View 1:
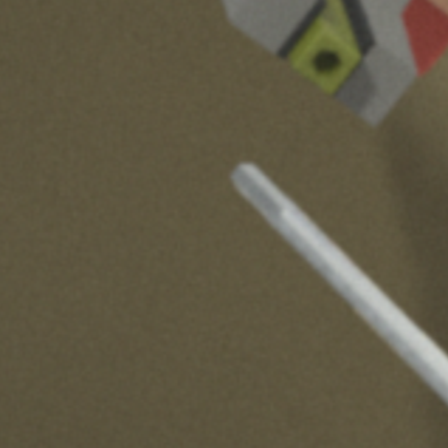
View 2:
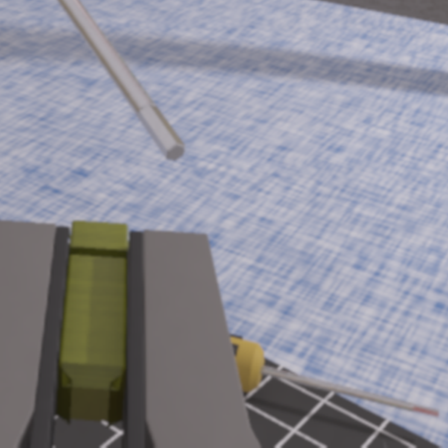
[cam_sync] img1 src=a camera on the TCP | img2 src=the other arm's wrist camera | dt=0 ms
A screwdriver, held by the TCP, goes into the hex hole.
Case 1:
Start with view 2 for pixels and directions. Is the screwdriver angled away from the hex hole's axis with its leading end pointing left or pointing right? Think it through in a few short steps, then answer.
Leading end at [176, 153]
30 mm back along its center line: [98, 43]
If it were straight, that would be at [170, 59]
The difference has a component of 72.0 px left
At about 5.81 px/mm, that's 72.0 / 5.81 = 12.4 mm
Its rear end leans asin(12.4 / 30) = 24° that way, so its leading end points right
=> right

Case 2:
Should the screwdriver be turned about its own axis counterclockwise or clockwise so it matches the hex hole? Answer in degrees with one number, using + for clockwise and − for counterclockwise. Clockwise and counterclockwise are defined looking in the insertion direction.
-2

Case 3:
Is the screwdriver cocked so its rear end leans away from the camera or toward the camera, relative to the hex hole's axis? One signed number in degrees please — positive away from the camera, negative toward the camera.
-10

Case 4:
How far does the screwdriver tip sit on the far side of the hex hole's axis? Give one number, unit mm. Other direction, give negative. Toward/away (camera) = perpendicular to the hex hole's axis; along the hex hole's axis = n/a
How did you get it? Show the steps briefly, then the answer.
View 2: leading end at [176, 153], hex hole at [98, 244]
View 1: leading end at [243, 174], hex hole at [327, 63]
Let g be the gap along the axis, d the offset away from view 2's camera, and s the offset to the right in view 2
s ≈ 10.1 mm
In view 2 it looks 13.9 mm out along the axis: 0.61 g - 0.79 d + 0.05 s = 13.9
In view 1 it looks 9.7 mm out along the axis: 0.37 g + 0.51 d - 0.77 s = 9.7
Solving: g = 34.2 mm, d = 9.5 mm
=> 9.5

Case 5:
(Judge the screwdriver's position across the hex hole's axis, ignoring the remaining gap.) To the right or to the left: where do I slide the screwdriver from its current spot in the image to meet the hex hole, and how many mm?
To the left, 10.1 mm

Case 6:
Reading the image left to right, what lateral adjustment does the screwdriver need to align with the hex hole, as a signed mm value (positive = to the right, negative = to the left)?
-10.1 mm
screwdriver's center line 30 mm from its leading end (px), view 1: [384, 317]
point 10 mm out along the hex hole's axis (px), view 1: [337, 93]
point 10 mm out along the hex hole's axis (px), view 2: [101, 194]
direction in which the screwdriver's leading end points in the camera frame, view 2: [0.36, 0.52, -0.78]
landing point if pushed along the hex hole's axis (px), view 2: [186, 310]
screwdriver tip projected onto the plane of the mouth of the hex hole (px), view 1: [219, 63]
